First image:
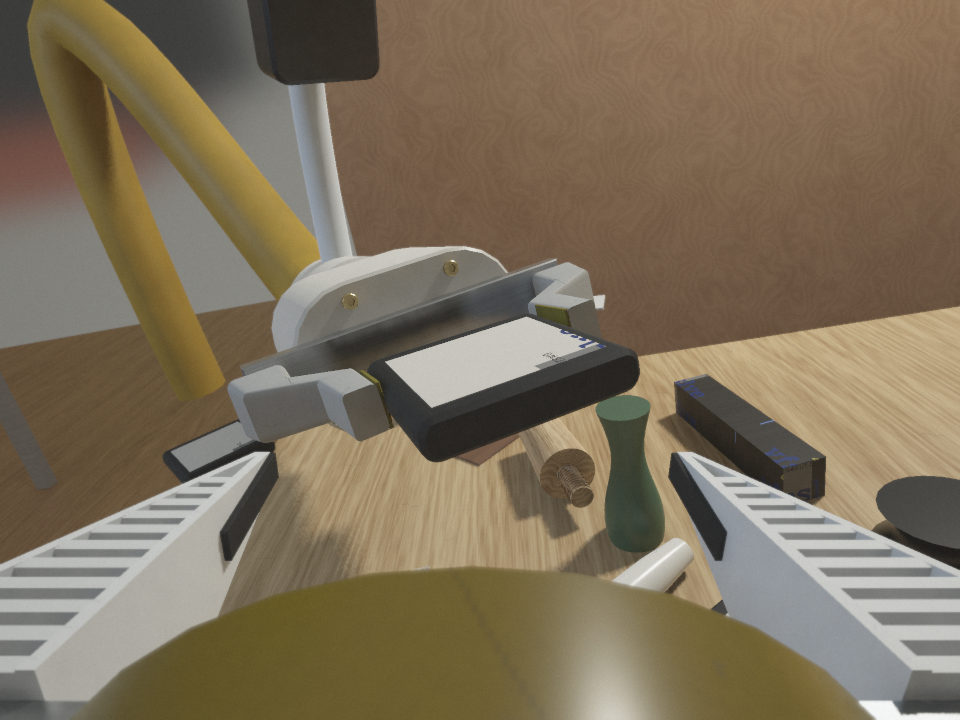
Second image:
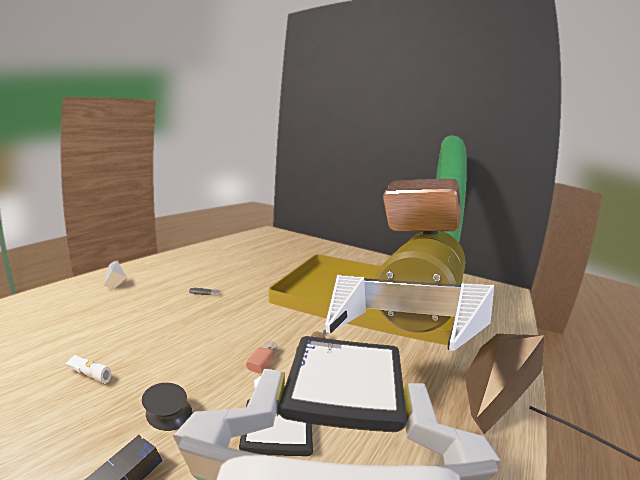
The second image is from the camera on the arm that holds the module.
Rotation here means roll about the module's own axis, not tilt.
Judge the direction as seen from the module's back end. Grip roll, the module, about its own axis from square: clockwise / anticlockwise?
Anticlockwise
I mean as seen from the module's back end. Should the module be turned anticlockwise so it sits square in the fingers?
No
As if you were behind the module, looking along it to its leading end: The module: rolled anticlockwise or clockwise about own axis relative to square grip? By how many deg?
Anticlockwise, 2°
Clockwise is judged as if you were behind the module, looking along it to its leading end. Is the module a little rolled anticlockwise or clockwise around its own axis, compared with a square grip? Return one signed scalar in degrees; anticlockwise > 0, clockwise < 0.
2
